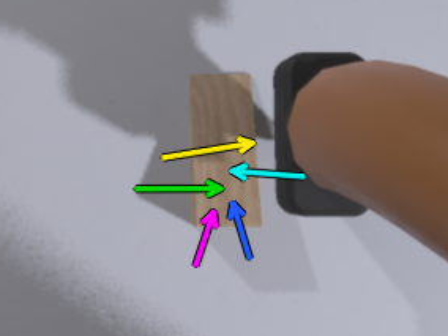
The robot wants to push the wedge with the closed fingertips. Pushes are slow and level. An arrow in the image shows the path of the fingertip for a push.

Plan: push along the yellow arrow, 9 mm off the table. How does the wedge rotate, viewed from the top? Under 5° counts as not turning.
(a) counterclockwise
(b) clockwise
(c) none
b

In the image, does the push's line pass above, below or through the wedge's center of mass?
Above it

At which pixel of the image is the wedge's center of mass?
[223, 169]

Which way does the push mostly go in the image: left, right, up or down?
right

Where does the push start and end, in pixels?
From [163, 157] to [252, 143]
